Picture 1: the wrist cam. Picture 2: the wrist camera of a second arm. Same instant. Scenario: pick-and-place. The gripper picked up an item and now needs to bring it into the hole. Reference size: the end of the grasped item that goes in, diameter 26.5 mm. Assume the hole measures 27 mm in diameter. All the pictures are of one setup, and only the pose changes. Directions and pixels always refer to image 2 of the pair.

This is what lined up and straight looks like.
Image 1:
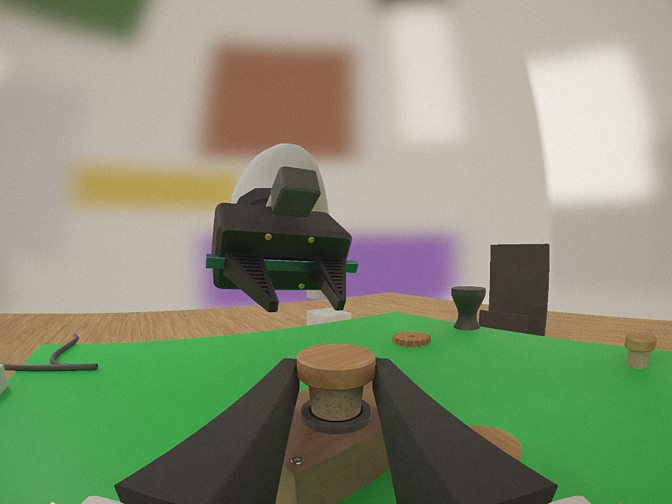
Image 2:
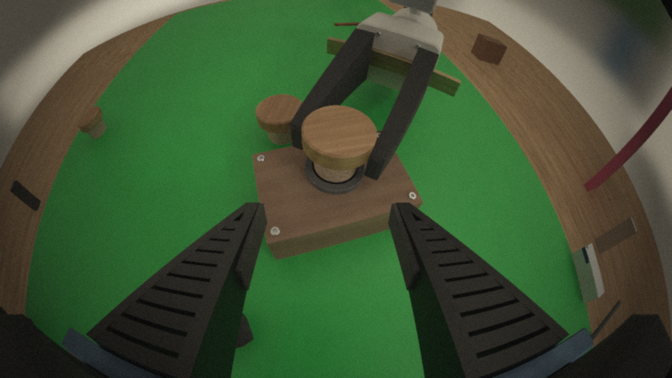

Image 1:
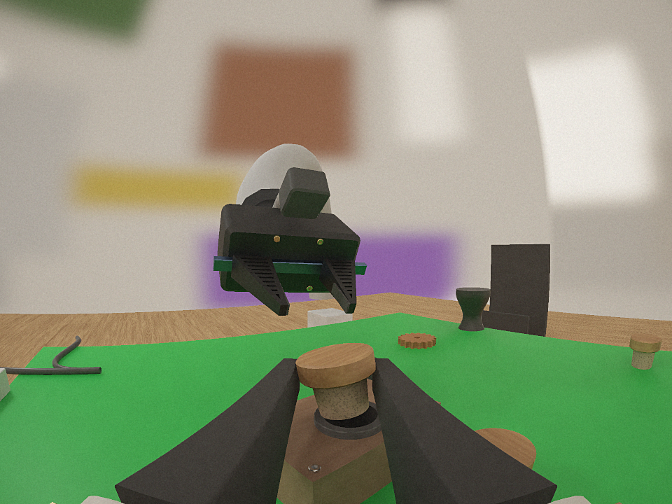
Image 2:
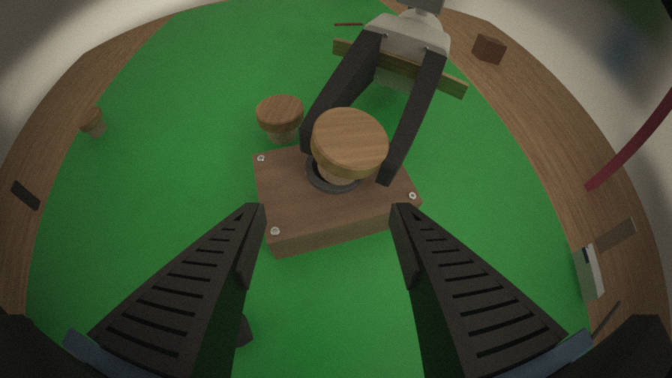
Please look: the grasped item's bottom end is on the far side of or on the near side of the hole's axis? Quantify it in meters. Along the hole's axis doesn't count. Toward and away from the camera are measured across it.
Near side, 0.0023 m

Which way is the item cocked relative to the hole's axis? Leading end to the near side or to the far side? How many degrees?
Far side, 6°

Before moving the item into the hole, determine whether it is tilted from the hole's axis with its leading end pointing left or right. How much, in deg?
Left, 8°

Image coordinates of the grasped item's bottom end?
(338, 165)

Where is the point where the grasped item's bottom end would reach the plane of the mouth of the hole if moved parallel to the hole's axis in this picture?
(338, 168)

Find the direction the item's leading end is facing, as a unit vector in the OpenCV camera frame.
[-0.18, 0.40, 0.90]

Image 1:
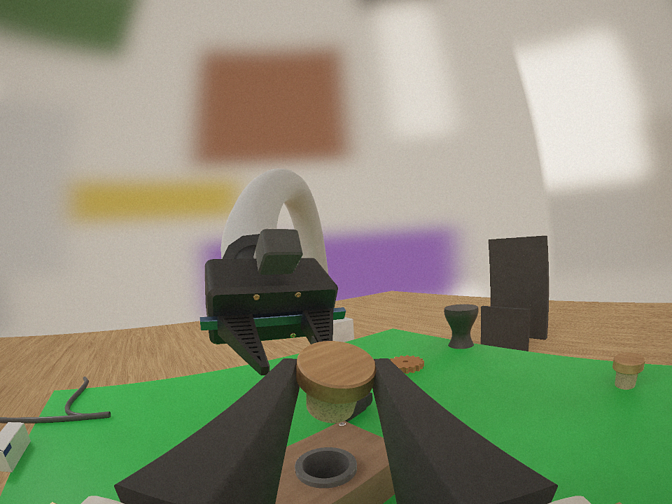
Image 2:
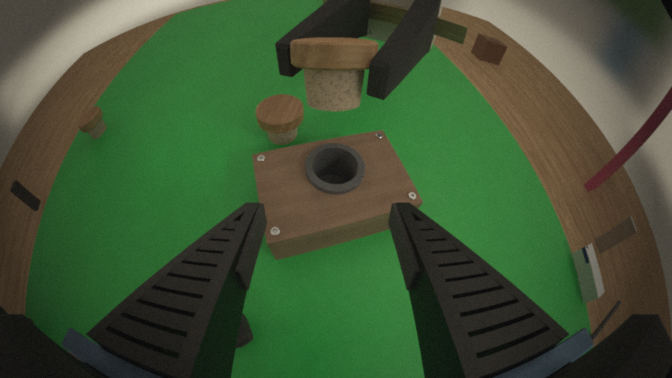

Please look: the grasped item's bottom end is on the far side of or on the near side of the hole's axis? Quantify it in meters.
Far side, 0.0047 m

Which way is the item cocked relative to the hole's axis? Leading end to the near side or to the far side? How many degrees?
Near side, 19°

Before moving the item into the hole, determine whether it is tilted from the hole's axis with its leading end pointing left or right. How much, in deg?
Right, 4°

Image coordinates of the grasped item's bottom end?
(333, 102)

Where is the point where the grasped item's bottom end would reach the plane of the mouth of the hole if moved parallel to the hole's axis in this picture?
(328, 157)

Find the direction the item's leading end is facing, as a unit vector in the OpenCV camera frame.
[0.00, 0.77, 0.64]

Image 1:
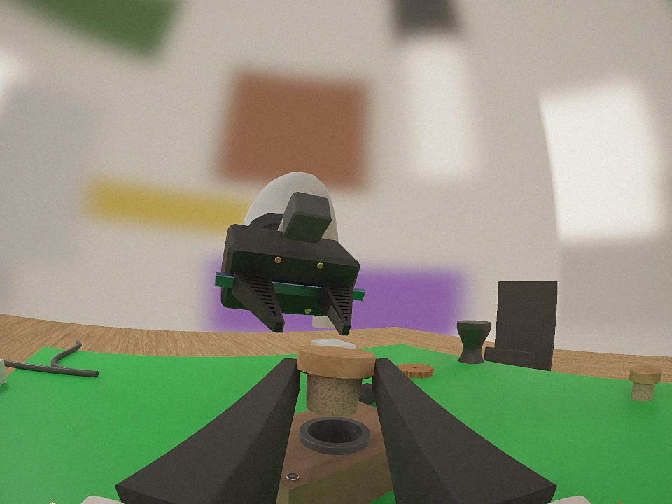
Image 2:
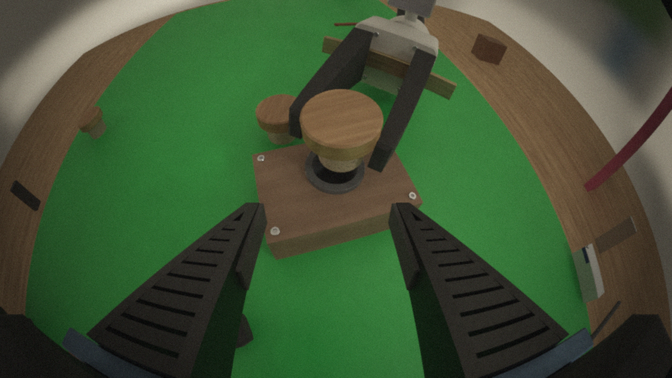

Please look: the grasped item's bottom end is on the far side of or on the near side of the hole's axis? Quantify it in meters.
Near side, 0.0009 m

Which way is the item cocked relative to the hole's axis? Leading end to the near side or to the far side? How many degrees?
Far side, 5°

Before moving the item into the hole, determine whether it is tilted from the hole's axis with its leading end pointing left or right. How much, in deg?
Right, 4°

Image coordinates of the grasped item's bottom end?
(341, 152)

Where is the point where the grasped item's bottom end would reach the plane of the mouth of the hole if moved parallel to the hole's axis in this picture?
(339, 166)

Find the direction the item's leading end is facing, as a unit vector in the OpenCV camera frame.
[0.04, 0.45, 0.89]

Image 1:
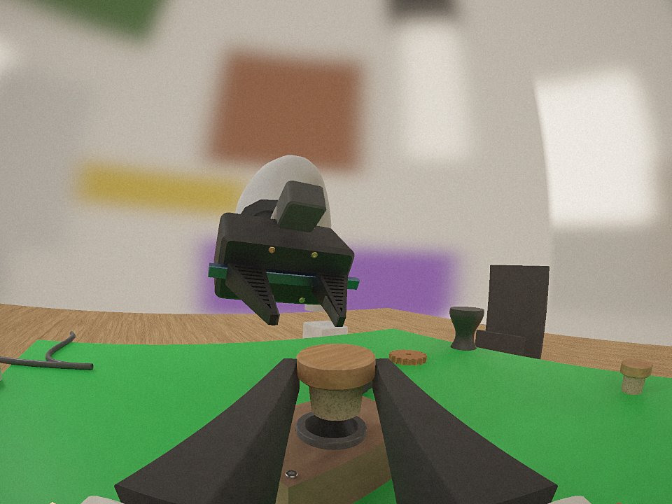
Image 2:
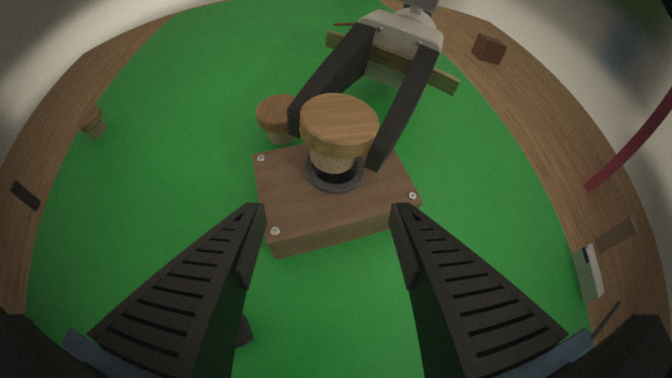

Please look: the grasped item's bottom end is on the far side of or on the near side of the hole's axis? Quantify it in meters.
Near side, 0.0008 m

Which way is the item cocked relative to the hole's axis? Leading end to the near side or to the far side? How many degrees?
Near side, 1°

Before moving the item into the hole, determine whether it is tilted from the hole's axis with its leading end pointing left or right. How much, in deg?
Left, 4°

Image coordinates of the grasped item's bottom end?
(332, 155)

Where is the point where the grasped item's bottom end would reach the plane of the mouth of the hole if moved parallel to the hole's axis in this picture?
(331, 165)

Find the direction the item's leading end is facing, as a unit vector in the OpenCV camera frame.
[-0.11, 0.53, 0.84]

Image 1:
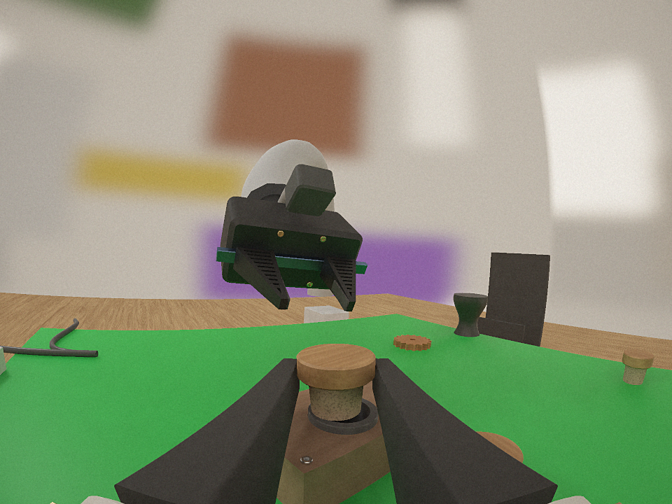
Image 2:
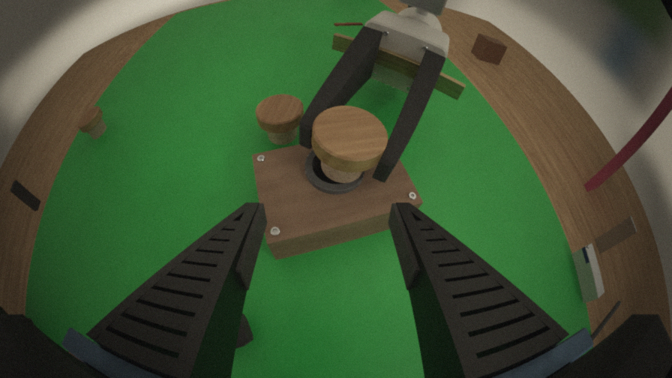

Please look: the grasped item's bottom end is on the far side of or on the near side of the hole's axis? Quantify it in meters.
0.0000 m

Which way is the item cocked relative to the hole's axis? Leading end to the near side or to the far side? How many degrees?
Far side, 1°

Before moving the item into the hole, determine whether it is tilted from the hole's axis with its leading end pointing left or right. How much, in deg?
Left, 3°

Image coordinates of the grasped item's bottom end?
(342, 164)

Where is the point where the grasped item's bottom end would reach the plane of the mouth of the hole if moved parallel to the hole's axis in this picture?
(342, 165)

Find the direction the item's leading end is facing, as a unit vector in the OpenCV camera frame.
[-0.10, 0.49, 0.87]
